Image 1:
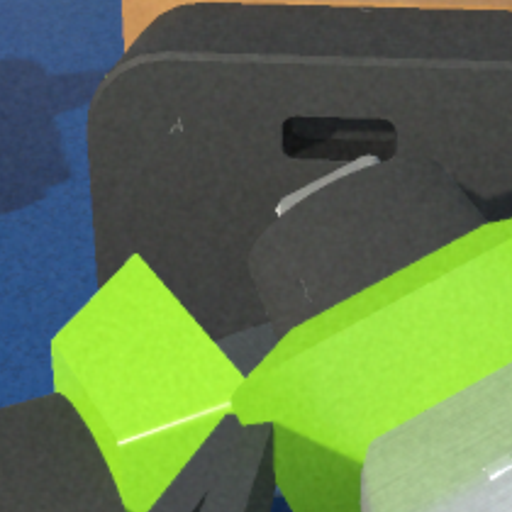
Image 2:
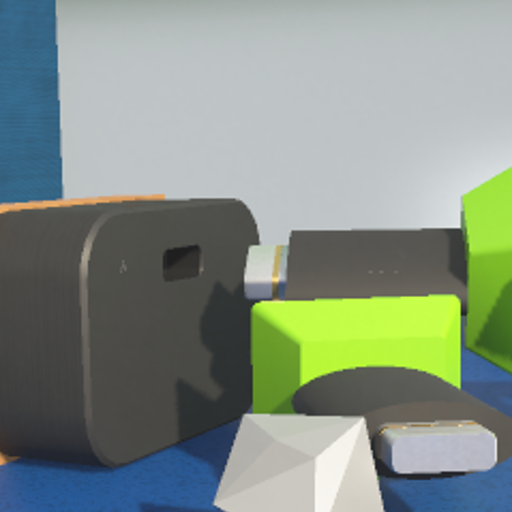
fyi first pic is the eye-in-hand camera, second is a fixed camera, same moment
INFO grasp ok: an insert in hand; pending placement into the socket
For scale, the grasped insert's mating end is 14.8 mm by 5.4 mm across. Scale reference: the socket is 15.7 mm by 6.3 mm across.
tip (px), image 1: (331, 192)
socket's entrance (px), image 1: (339, 140)
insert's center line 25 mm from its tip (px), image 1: (385, 282)
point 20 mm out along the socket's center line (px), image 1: (321, 201)
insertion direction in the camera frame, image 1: [0.05, -0.32, 0.95]
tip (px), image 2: (247, 272)
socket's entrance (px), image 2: (182, 263)
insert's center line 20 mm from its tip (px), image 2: (353, 271)
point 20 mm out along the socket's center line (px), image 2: (275, 264)
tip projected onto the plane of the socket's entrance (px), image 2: (184, 271)
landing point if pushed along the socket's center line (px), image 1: (343, 151)
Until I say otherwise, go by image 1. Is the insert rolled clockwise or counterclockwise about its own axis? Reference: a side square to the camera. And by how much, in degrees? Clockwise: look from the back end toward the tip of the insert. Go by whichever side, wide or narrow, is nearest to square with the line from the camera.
clockwise, 3.9°
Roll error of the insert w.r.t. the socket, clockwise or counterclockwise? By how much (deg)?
counterclockwise, 23.3°
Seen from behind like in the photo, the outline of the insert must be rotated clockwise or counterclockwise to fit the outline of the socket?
clockwise
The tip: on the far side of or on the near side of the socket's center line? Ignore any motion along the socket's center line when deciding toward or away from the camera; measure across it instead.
far side
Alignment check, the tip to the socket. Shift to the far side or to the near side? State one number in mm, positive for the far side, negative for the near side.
-1.4
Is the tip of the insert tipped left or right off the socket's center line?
left
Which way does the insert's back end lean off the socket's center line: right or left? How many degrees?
right, 20.2°
